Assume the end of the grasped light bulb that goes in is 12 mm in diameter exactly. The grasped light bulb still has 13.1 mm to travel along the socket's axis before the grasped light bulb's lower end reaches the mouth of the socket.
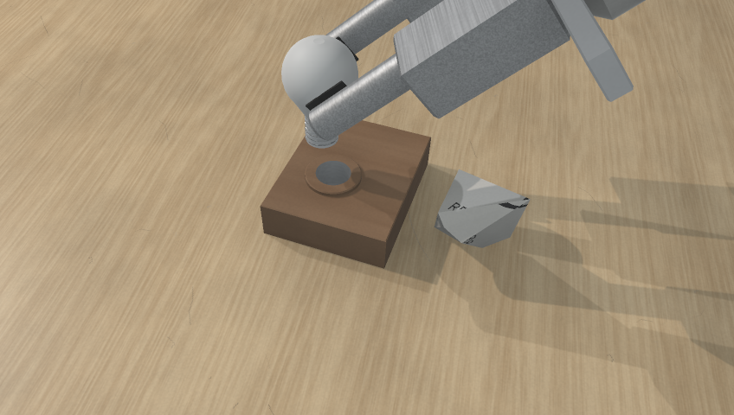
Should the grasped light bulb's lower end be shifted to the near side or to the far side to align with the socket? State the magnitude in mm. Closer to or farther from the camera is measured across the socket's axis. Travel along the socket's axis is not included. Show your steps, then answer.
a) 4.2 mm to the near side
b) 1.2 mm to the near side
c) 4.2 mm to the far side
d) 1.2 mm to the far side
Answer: Leading end at (322, 138), socket at (333, 172)
Gap along the axis ≈ 13.1 mm
Pushed straight in, it lands at (322, 165)
Its miss has a component of 7.9 px to the far side
Scale that way ≈ 1.89 px/mm
Offset = 7.9 / 1.89 = 4.2 mm
Final answer: a
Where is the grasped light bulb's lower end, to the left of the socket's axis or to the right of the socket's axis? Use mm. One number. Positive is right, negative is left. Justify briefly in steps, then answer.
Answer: Leading end at (322, 138), socket at (333, 172)
Gap along the axis ≈ 13.1 mm
Pushed straight in, it lands at (322, 165)
Its miss has a component of 10.2 px left
Scale that way ≈ 2.73 px/mm
Offset = 10.2 / 2.73 = 3.7 mm
Final answer: -3.7
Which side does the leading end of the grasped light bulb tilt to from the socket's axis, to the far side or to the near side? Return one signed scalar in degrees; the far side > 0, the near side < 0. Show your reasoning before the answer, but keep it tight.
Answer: If it were straight, the grasped light bulb would be seen about 49° from end-on
It's seen about 50° from end-on
Its back end leans 50 - 49 = 1° to the far side, so its leading end points to the near side
Final answer: -1
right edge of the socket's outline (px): (351, 172)
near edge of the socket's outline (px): (333, 185)
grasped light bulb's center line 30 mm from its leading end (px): (319, 66)
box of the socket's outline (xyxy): [315, 160, 351, 185]
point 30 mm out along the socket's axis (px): (332, 107)
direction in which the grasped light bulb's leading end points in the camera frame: [-0.03, 0.69, 0.72]
